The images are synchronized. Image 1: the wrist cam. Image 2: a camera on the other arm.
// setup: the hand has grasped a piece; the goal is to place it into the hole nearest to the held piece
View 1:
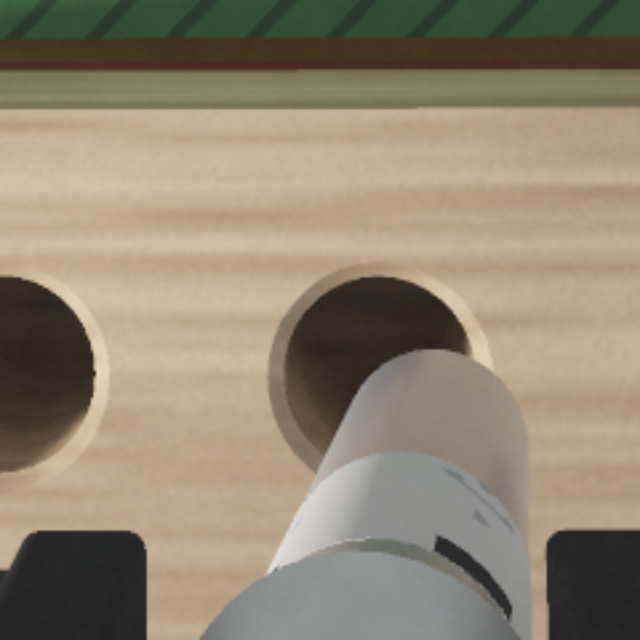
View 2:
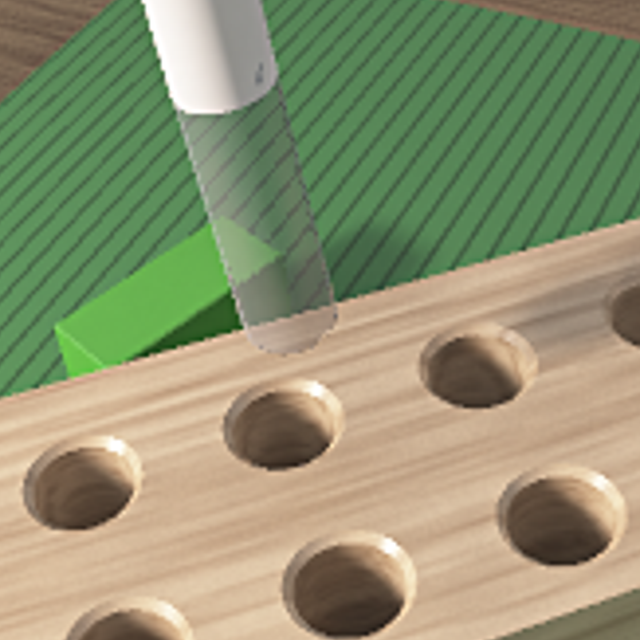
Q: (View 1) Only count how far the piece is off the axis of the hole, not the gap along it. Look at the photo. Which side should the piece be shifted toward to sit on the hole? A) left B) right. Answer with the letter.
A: A

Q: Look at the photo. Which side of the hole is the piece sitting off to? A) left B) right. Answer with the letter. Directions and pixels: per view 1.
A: B

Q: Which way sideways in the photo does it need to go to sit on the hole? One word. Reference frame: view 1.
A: left

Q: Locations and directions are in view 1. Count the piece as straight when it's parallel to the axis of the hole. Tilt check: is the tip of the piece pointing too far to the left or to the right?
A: right

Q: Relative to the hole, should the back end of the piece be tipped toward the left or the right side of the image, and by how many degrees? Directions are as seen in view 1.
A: Toward the right side, 5 degrees

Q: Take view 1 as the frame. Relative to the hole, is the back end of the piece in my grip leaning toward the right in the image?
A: No

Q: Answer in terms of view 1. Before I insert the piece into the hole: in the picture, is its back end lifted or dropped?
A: Lifted

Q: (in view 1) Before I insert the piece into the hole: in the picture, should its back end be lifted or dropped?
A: Dropped
